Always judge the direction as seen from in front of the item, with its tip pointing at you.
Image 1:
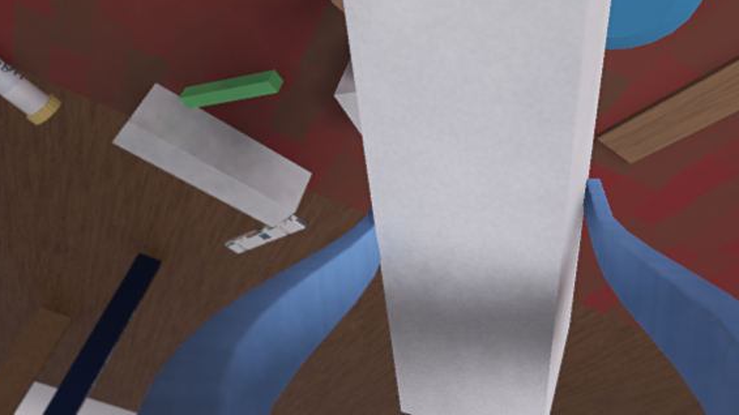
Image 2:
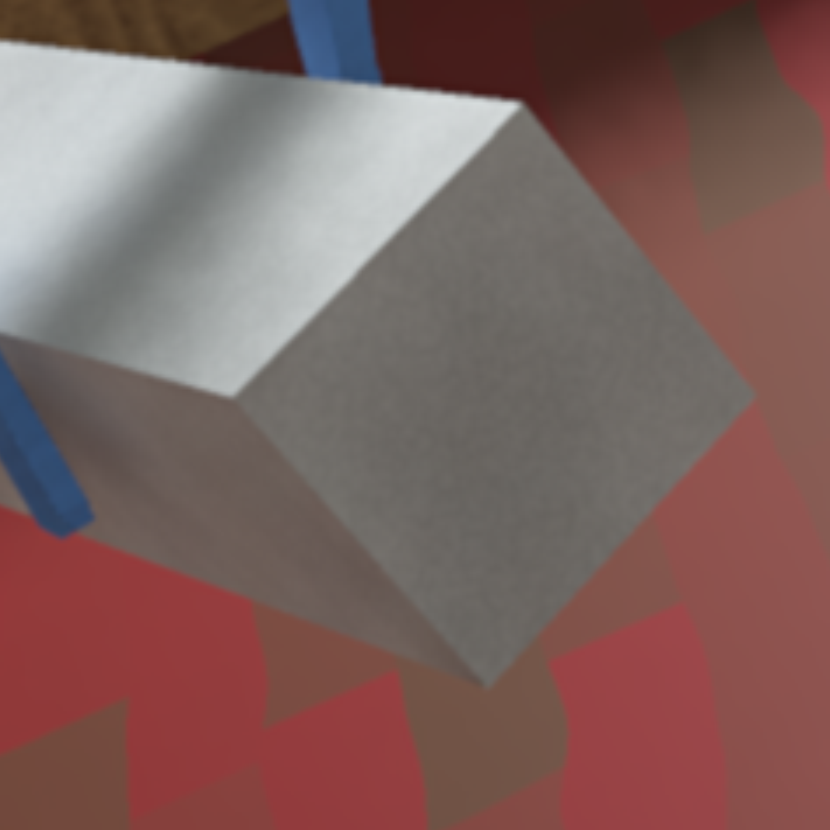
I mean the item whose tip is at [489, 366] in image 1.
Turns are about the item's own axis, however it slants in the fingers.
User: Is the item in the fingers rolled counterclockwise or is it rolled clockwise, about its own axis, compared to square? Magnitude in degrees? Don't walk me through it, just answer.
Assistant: Counterclockwise, 16°
